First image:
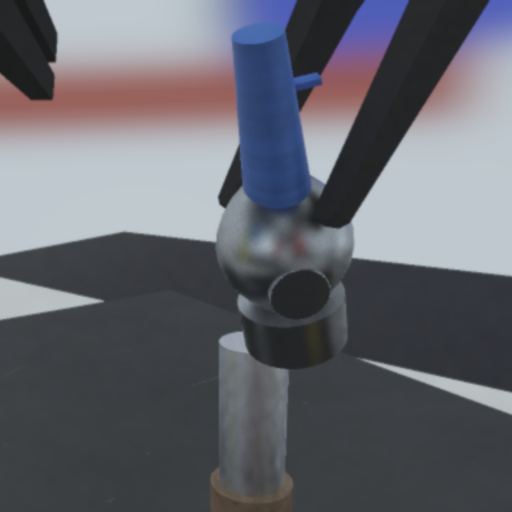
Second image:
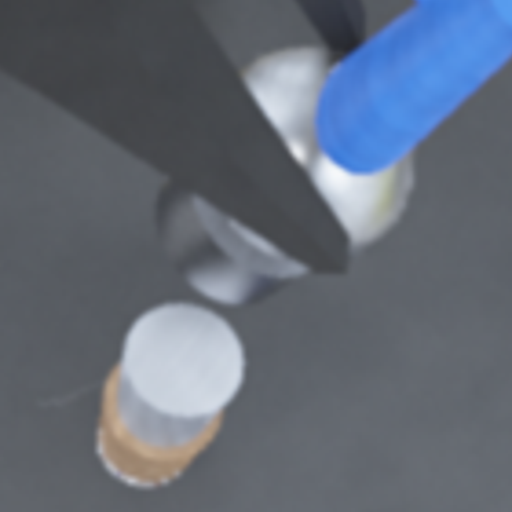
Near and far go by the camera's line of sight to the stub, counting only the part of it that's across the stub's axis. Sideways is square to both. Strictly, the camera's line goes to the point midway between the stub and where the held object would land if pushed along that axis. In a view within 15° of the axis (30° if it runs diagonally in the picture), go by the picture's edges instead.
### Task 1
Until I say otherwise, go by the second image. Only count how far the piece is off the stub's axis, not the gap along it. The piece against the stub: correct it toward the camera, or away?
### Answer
toward the camera

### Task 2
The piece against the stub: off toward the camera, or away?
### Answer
away

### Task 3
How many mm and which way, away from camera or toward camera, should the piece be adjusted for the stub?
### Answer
21.4 mm toward the camera.

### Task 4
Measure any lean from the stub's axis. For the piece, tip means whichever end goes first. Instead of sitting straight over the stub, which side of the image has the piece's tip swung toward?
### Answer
Left

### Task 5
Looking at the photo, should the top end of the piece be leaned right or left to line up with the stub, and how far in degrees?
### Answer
Left, 15°

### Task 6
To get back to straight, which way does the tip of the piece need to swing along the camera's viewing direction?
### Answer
Away from the camera

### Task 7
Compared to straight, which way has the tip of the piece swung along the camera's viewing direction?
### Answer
Toward the camera

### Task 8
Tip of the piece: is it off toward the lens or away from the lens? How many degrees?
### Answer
Toward the lens, 15°
